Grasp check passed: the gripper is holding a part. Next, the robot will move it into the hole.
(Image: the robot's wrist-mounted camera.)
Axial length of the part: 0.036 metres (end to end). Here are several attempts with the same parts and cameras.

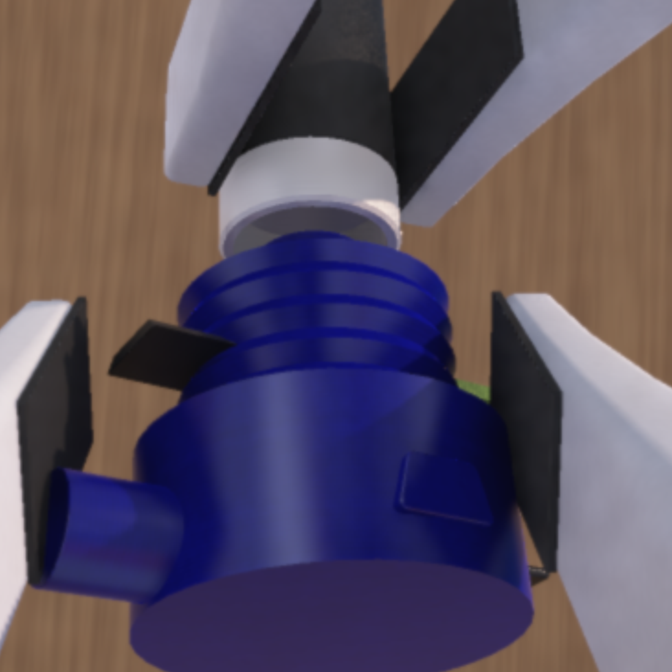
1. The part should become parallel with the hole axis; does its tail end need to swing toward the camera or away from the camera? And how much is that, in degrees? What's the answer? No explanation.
away, 2°
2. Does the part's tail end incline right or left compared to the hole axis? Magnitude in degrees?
right, 1°
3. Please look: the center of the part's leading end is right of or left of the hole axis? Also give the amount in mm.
left, 0.1 mm
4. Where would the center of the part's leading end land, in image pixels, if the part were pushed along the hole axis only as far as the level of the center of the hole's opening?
[309, 248]

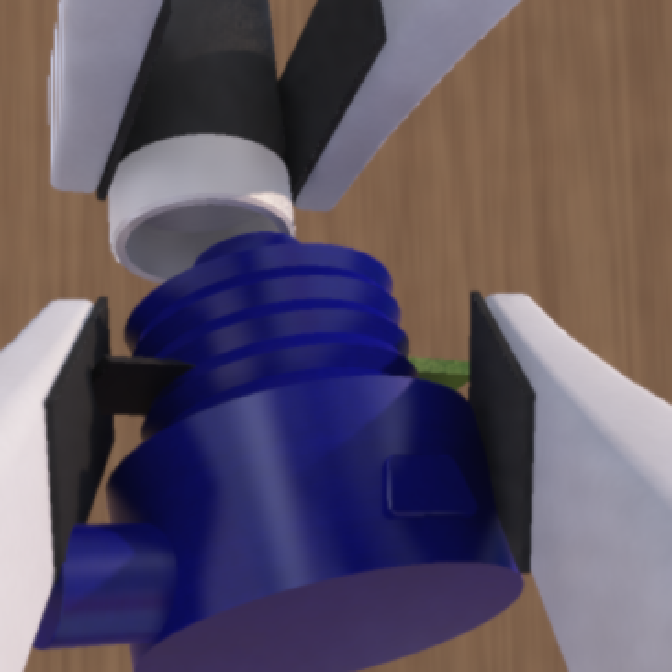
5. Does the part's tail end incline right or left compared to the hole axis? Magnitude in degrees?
right, 6°
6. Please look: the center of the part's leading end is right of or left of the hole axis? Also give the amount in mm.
right, 4.1 mm
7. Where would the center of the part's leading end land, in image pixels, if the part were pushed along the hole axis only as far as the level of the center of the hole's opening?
[246, 241]

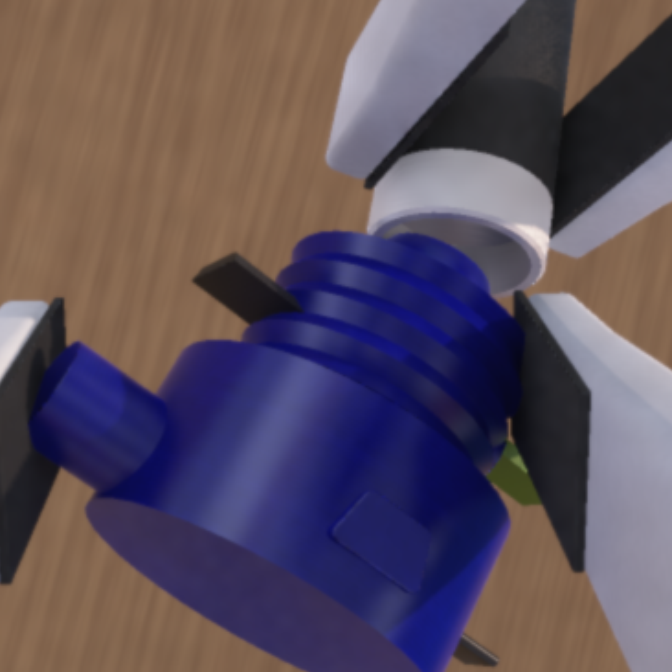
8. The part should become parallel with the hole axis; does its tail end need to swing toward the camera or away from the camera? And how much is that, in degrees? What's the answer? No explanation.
0°
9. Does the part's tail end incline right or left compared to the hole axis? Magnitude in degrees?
left, 17°
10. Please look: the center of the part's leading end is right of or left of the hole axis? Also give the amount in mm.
left, 1.4 mm
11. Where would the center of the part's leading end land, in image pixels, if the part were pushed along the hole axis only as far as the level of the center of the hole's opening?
[440, 249]

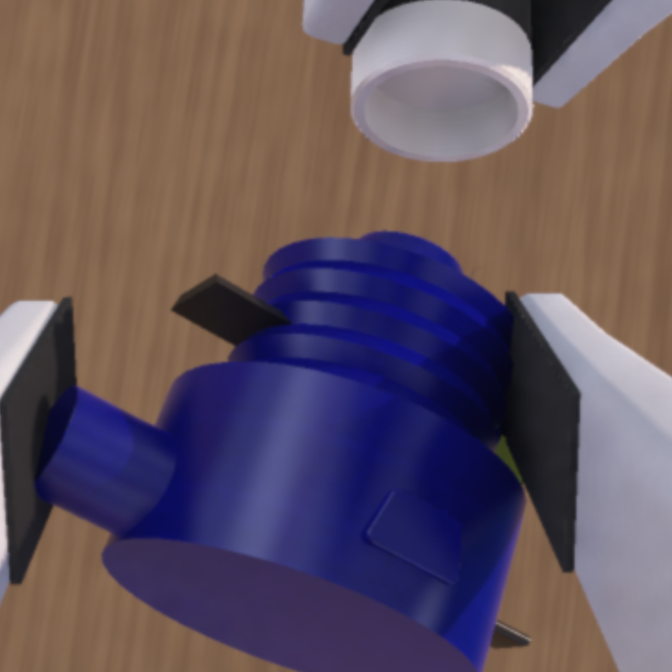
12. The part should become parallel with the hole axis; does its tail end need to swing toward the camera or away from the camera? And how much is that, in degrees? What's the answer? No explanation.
away, 1°
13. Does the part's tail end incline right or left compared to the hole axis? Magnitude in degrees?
left, 15°
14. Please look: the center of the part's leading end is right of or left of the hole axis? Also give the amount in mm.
left, 2.8 mm
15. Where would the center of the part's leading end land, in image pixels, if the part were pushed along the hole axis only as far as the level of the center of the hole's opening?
[411, 144]

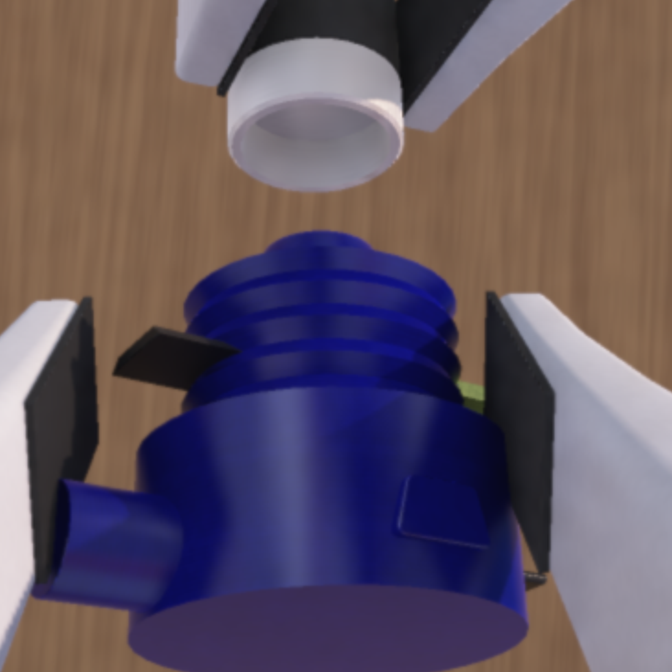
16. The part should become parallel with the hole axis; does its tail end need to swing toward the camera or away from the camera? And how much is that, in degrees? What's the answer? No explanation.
0°
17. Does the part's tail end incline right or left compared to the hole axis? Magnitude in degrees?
0°
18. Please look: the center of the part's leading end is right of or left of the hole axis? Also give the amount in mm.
0.0 mm
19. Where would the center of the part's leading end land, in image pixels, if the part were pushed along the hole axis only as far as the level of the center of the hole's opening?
[316, 147]

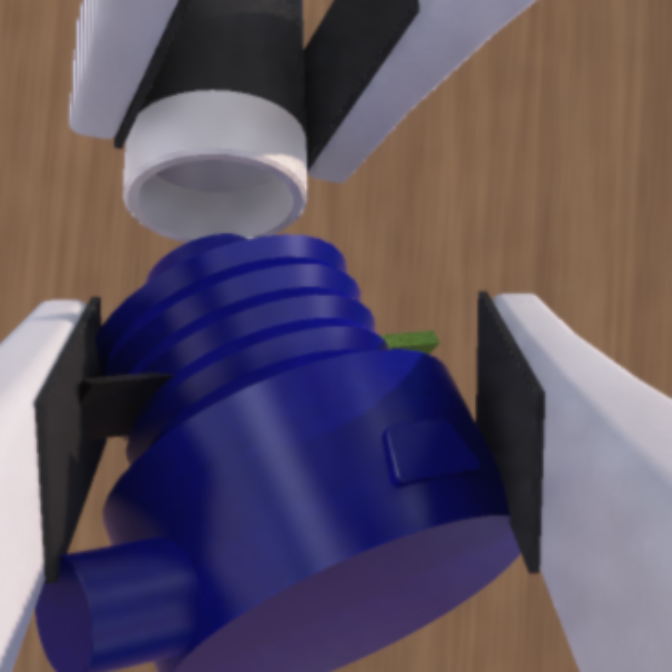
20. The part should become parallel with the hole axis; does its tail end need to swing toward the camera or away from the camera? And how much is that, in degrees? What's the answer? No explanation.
away, 3°
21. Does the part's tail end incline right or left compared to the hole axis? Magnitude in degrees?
right, 22°
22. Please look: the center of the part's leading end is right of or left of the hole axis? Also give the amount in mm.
left, 1.4 mm
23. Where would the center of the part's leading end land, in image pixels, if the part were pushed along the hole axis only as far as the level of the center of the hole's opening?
[201, 212]

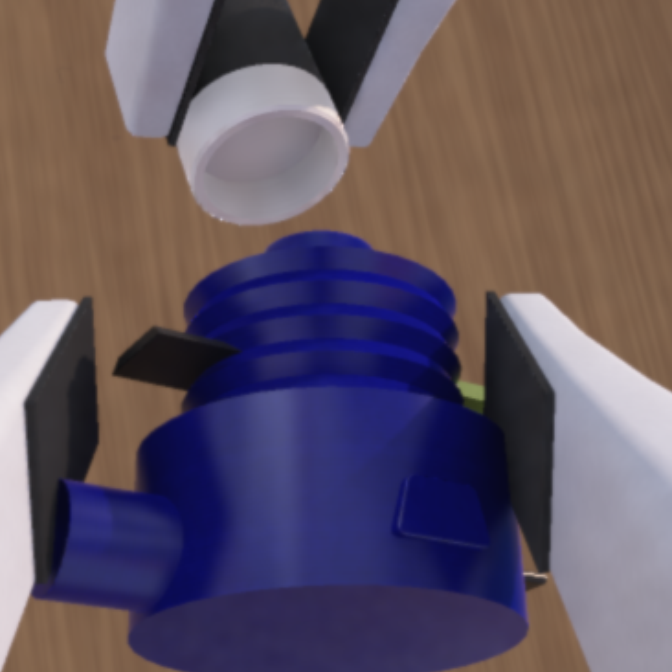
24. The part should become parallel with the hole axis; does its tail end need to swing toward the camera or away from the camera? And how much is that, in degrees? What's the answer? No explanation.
toward, 8°
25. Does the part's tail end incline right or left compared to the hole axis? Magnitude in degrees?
left, 17°
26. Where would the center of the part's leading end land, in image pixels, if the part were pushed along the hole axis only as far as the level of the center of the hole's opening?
[269, 133]

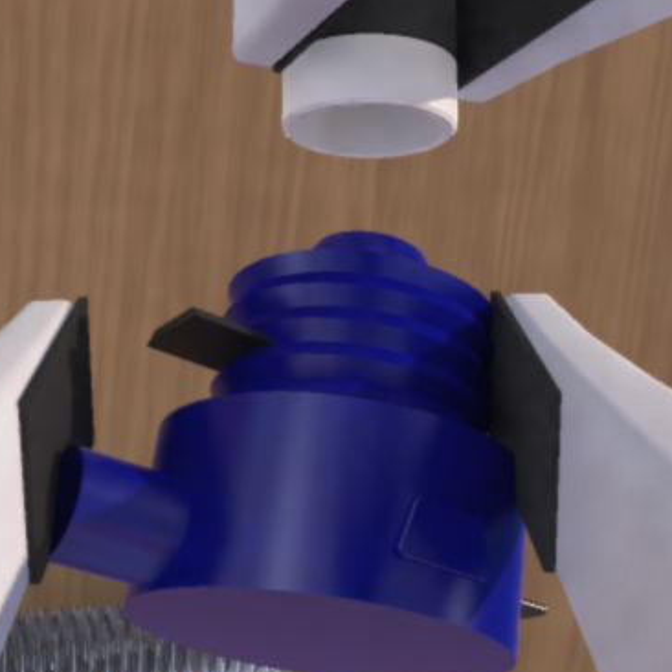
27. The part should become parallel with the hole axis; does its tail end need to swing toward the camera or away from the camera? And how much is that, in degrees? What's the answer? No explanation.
away, 13°
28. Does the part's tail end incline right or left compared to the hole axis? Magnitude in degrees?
left, 7°
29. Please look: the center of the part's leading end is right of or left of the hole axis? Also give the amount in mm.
right, 0.1 mm
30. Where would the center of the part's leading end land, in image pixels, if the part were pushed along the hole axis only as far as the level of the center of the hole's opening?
[370, 116]
